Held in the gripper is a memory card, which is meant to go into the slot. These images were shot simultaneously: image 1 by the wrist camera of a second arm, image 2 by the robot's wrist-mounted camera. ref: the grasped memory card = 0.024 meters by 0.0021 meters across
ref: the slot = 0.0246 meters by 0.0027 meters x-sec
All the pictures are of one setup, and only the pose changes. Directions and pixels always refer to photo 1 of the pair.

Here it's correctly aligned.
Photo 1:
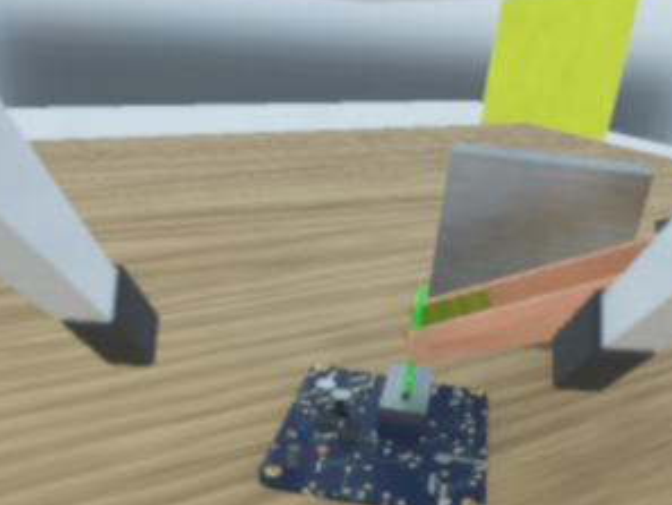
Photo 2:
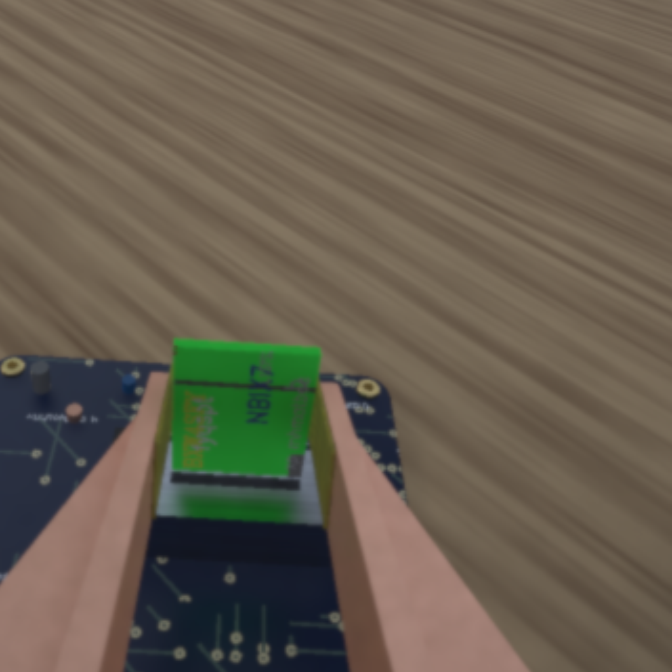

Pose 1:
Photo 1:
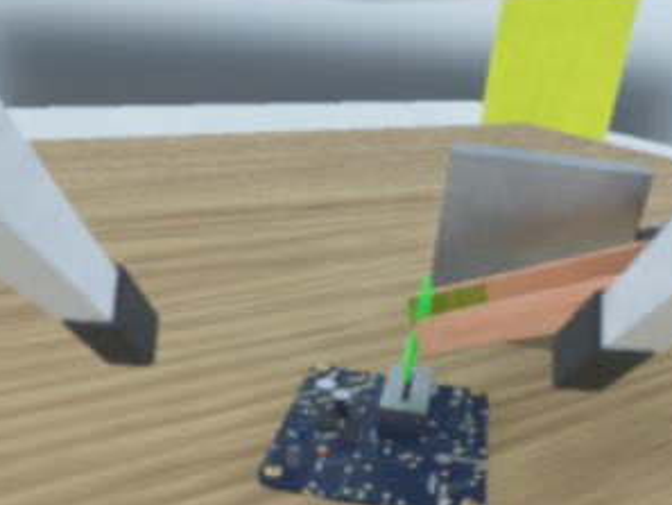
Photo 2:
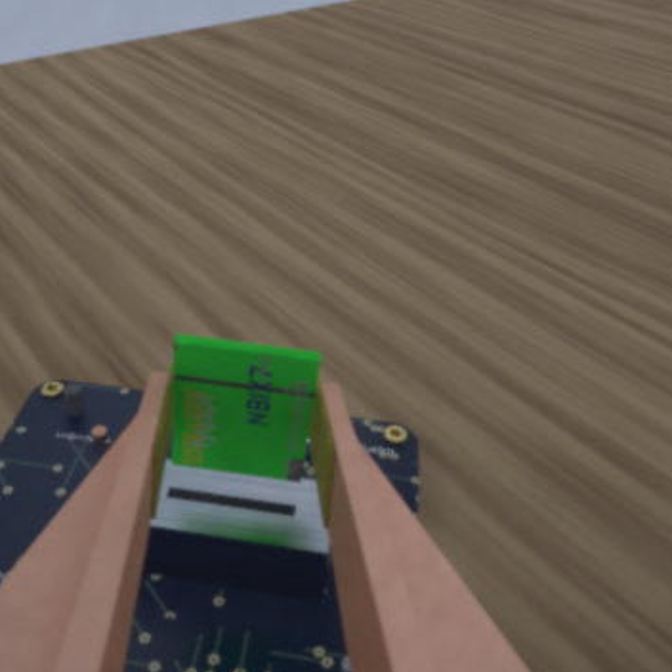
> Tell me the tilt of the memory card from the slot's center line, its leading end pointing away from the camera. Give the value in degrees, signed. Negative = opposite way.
-5
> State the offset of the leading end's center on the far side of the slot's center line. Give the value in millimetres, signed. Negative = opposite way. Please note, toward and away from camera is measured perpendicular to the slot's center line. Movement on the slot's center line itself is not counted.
0.9

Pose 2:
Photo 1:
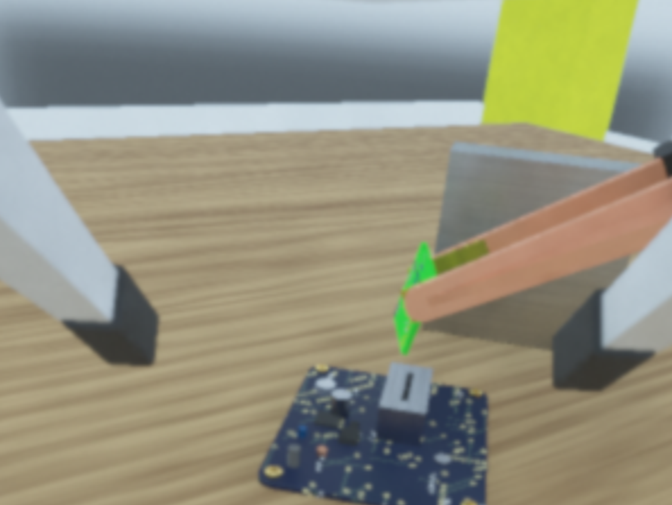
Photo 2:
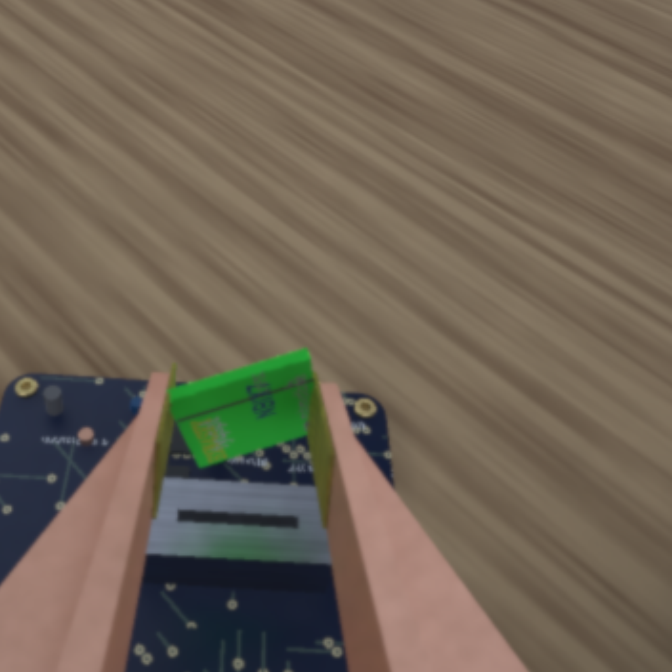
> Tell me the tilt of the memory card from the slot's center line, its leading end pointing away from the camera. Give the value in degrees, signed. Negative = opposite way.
11
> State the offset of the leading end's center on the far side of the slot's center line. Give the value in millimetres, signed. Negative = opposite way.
3.0

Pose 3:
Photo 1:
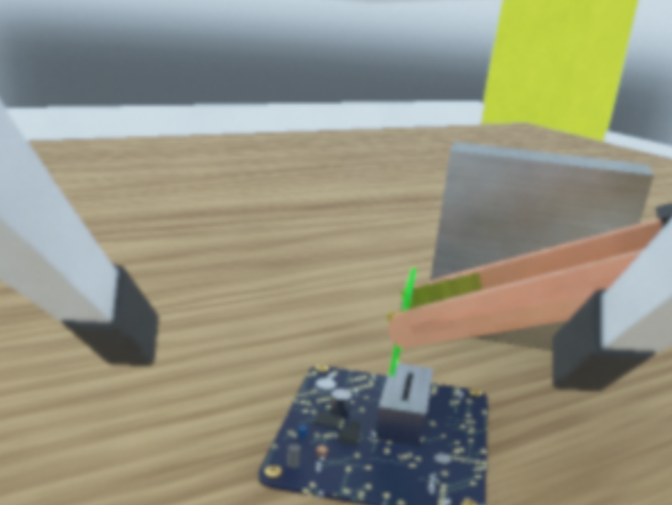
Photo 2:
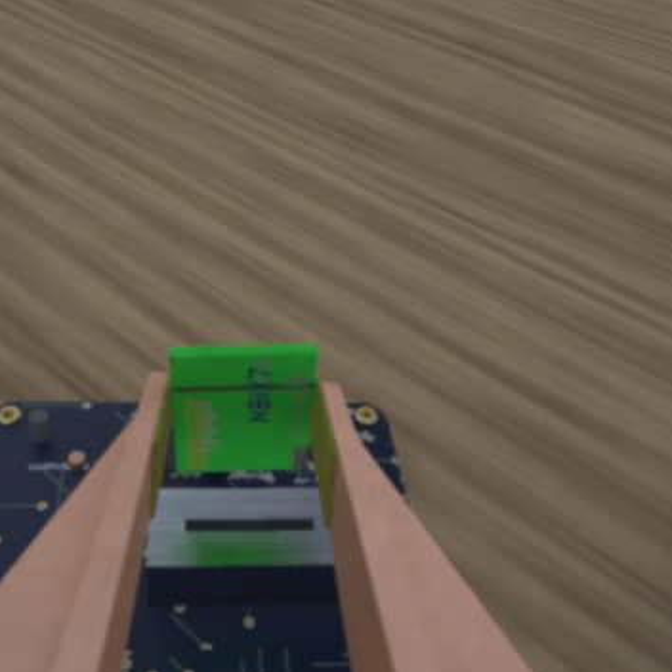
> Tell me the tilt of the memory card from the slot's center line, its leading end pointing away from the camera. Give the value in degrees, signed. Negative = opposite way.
3
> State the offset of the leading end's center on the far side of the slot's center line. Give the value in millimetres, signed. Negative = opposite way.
-1.7

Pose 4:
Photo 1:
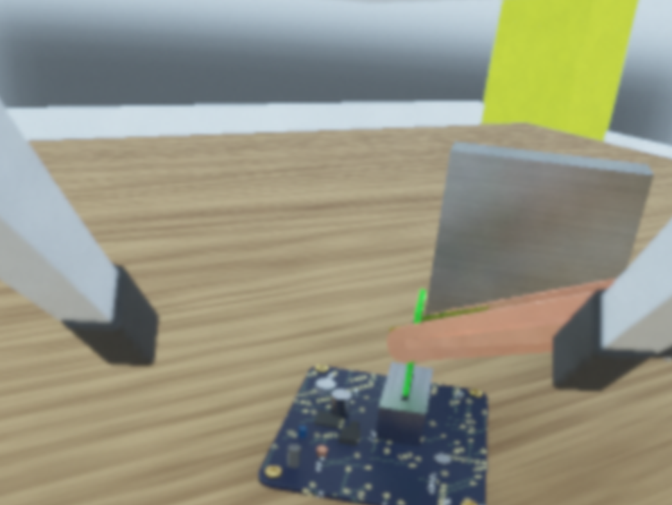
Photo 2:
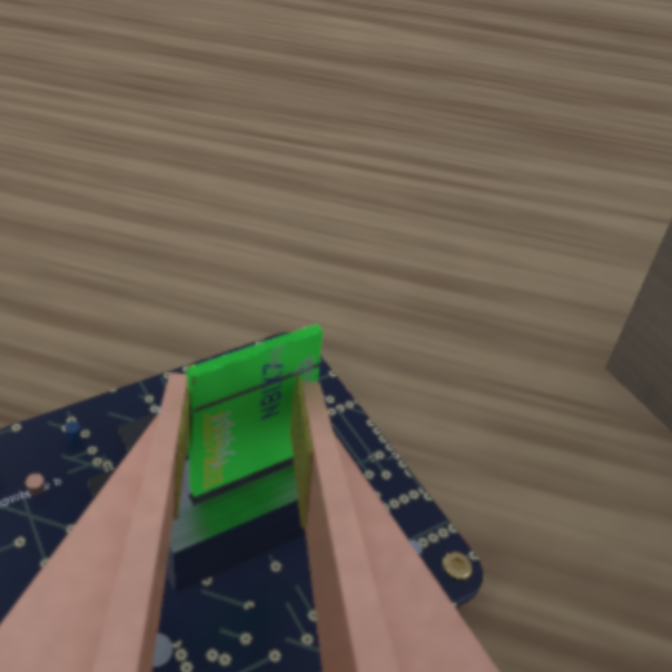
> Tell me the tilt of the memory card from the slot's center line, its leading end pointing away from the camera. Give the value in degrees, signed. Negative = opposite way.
0
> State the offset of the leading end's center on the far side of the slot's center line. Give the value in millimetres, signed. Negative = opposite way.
0.0
